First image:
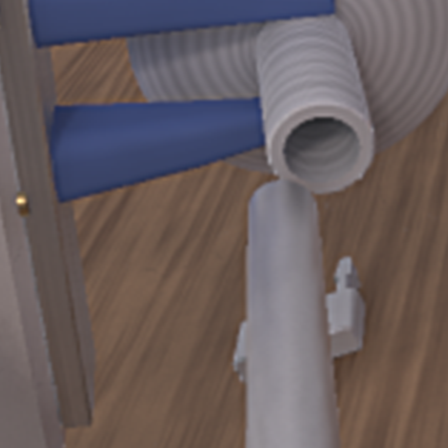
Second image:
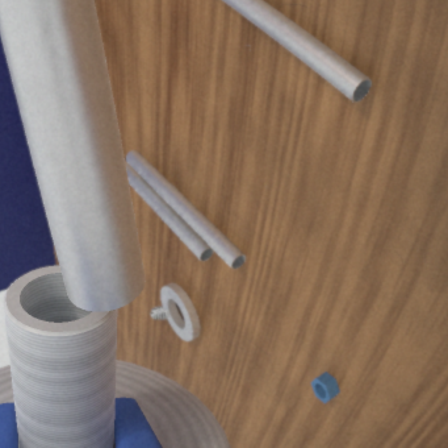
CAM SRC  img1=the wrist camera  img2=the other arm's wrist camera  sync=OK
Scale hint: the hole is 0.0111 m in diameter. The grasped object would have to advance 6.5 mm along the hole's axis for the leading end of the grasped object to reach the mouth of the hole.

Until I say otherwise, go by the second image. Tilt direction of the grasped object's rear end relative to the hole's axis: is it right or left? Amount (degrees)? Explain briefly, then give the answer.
Leading end at (105, 284)
30 mm back along its center line: (55, 55)
If it were straight, that would be at (103, 45)
The difference has a component of 48.2 px left
At about 9.85 px/mm, that's 48.2 / 9.85 = 4.9 mm
Its rear end leans asin(4.9 / 30) = 9° that way, so its leading end points right
Answer: 9 degrees left
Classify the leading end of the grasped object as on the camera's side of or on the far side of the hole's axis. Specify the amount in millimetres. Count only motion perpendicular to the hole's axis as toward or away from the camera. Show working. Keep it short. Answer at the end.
The second image: leading end at (105, 284), hole at (60, 296)
The first image: leading end at (282, 211), hole at (321, 150)
Let g be the gap along the axis, d the offset away from the second image's camera, and s the offset to the right in the second image
s ≈ 5.9 mm
In the second image it looks 1.2 mm out along the axis: 0.79 g + 0.62 d - 0.03 s = 1.2
In the first image it looks -6.9 mm across the axis (right is positive): 0.99 d - 0.17 s = -6.9
Solving: g = 6.4 mm, d = -6.0 mm
Answer: 6.0 mm to the camera's side
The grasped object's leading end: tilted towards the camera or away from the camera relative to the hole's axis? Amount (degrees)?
3 degrees away
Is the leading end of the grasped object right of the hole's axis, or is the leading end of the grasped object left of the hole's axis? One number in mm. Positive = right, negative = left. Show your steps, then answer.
Leading end at (105, 284), hole at (60, 296)
Gap along the axis ≈ 6.5 mm
Pushed straight in, it lands at (105, 323)
Its miss has a component of 44.9 px right
Scale that way ≈ 7.61 px/mm
Offset = 44.9 / 7.61 = 5.9 mm
Answer: 5.9
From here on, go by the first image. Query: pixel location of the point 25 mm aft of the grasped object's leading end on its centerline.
(286, 296)
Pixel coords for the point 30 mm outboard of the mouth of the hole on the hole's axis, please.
(344, 276)
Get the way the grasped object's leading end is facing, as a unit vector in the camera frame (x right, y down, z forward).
[0.00, -0.33, 0.94]
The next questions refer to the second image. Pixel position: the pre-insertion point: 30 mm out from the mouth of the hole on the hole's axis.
(50, 87)
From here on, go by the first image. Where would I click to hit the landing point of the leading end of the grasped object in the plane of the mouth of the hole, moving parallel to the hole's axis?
(279, 186)
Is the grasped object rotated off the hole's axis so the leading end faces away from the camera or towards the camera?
Away
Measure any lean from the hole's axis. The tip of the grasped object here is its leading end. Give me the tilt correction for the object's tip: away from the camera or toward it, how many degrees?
Toward the camera, 10°
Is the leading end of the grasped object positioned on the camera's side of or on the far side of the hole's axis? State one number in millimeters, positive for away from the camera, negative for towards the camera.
5.0
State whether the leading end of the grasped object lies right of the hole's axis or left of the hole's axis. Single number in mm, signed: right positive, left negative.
-6.8
